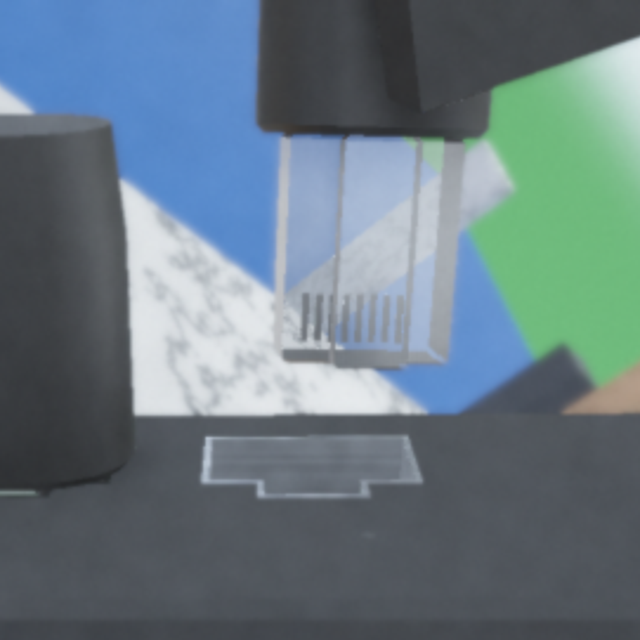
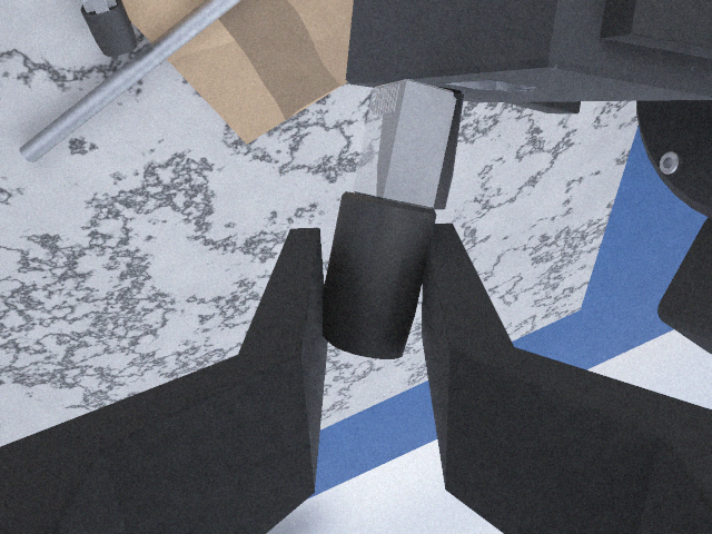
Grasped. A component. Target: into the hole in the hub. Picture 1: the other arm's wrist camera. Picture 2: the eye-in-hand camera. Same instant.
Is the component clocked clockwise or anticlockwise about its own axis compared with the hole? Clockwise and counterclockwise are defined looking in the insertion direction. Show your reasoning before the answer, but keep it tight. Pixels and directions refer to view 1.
Across its tip, its midline runs from (276, 355) to (437, 357)
Matched to the hole, that would run from (276, 354) to (438, 359)
So it's rolled about 4° anticlockwise
Answer: Anticlockwise
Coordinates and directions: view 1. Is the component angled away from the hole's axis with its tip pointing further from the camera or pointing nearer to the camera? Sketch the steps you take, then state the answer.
If it were straight, the component would be seen about 74° from end-on
It's seen about 80° from end-on
Its tail end leans 80 - 74 = 6° further from the camera, so its tip points nearer to the camera
Answer: Nearer
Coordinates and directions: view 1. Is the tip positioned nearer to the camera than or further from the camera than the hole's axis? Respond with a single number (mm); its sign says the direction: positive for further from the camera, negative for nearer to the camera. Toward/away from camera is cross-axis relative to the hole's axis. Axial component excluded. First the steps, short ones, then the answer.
View 1: tip at (357, 356), hole at (309, 459)
View 2: tip at (411, 88), hole at (486, 85)
Let g be the gap along the axis, d the offset away from view 1's camera, and s the offset to the right in view 1
s ≈ 3.0 mm
In view 1 it looks 7.3 mm out along the axis: 0.94 g + 0.35 d - 0.01 s = 7.3
In view 2 it looks -9.6 mm across the axis (right is positive): -0.79 d + 0.62 s = -9.6
Solving: g = 2.4 mm, d = 14.5 mm
Answer: 14.5
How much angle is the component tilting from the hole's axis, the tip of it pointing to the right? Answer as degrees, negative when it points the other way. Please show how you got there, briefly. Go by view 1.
Tip at (357, 356)
20 mm back along its center line: (375, 56)
If it were straight, that would be at (368, 57)
The difference has a component of 8.0 px to the right
At about 15.31 px/mm, that's 8.0 / 15.31 = 0.5 mm
Its tail end leans asin(0.5 / 20) = 1° that way, so its tip points to the left
Answer: -1
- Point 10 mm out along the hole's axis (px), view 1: (312, 300)
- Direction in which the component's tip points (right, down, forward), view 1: [-0.03, 0.95, 0.32]
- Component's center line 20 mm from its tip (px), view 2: (381, 236)
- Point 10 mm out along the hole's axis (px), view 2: (476, 154)
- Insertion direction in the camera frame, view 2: [0.11, -0.97, -0.20]
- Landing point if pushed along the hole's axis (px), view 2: (414, 69)
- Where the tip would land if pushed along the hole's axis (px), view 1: (356, 388)
